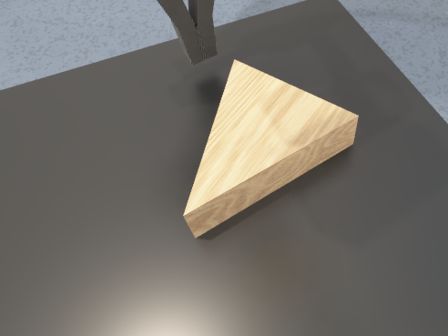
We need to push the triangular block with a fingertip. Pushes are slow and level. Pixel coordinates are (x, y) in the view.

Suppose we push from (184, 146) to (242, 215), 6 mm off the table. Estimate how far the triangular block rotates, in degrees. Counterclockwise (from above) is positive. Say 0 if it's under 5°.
33
